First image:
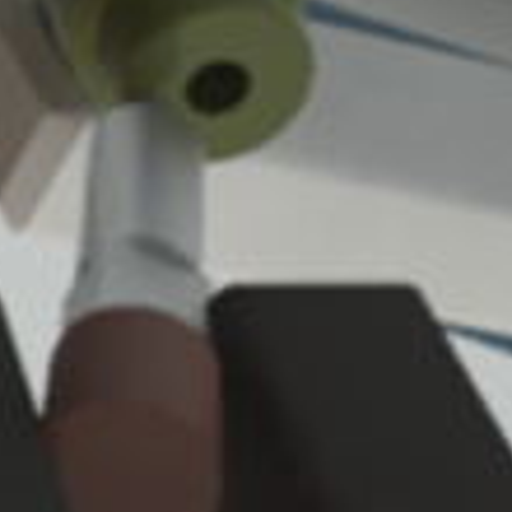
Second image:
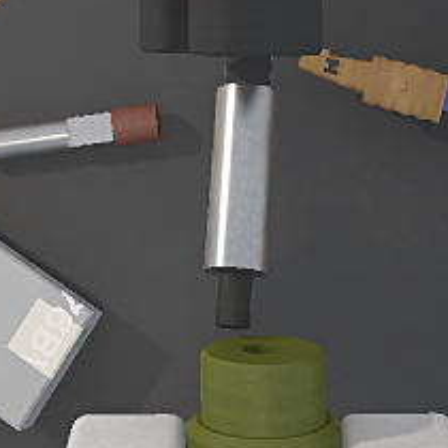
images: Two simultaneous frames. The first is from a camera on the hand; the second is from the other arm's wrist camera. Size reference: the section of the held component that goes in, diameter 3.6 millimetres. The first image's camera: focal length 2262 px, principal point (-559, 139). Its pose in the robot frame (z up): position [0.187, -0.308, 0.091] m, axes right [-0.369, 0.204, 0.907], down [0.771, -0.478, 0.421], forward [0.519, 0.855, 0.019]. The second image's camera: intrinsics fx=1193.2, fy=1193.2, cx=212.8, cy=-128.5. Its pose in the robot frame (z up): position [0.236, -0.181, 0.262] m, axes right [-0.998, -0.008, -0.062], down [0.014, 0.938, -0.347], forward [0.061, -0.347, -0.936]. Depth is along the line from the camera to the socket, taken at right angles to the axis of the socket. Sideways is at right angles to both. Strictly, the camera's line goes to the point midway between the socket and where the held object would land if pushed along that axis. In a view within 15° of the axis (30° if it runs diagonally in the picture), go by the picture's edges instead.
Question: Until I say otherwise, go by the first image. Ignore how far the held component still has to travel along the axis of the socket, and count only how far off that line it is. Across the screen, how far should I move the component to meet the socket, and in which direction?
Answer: 4.6 mm to the right

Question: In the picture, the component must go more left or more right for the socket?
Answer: More right

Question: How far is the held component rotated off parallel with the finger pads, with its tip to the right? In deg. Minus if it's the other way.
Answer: 17.3

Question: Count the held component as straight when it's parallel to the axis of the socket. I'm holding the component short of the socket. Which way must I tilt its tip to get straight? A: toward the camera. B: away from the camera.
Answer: A

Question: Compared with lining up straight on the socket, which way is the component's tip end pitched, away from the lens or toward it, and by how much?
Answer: Away from the lens, 18.1°

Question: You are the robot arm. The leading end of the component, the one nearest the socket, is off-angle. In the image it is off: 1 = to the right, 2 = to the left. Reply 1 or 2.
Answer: 1

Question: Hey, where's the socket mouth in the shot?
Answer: (217, 88)

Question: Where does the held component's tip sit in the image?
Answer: (147, 121)

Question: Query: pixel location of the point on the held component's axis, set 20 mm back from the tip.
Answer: (139, 257)

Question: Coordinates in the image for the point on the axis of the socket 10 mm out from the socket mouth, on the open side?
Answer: (266, 180)

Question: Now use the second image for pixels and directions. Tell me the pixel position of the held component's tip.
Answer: (232, 327)

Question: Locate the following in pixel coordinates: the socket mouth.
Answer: (262, 348)

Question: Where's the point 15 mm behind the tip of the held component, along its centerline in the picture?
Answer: (241, 178)

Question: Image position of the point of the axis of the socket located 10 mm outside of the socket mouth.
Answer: (261, 243)

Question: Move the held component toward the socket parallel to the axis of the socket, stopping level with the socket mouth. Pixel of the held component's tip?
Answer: (232, 339)

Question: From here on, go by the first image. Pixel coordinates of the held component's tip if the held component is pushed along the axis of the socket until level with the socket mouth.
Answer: (142, 110)

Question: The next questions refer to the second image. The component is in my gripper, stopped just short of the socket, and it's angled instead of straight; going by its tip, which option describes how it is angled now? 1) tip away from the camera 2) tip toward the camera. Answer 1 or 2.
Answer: 2
